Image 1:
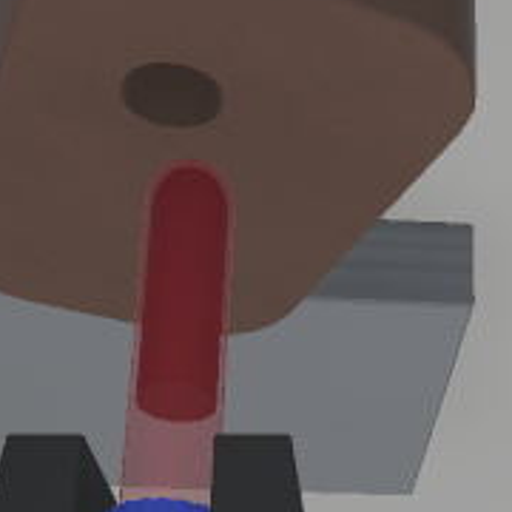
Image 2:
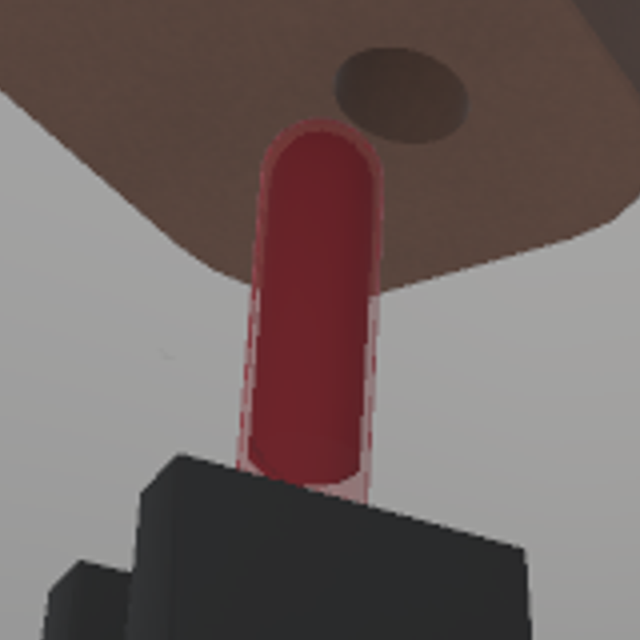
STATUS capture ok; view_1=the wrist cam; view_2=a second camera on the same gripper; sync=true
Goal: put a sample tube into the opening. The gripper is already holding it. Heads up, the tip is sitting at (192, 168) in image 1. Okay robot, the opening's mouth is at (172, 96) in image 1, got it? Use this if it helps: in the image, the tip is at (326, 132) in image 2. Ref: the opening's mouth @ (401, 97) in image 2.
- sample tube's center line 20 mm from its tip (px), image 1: (180, 343)
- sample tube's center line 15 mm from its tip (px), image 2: (314, 313)
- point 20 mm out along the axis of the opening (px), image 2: (364, 324)
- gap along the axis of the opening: 4.9 mm
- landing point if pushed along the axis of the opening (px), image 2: (335, 79)
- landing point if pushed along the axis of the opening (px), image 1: (194, 125)
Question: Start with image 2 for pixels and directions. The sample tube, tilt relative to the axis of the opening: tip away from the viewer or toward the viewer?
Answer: toward
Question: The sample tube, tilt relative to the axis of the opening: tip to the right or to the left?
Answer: left
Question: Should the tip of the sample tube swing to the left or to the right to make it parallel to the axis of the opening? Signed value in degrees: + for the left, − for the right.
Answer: -5
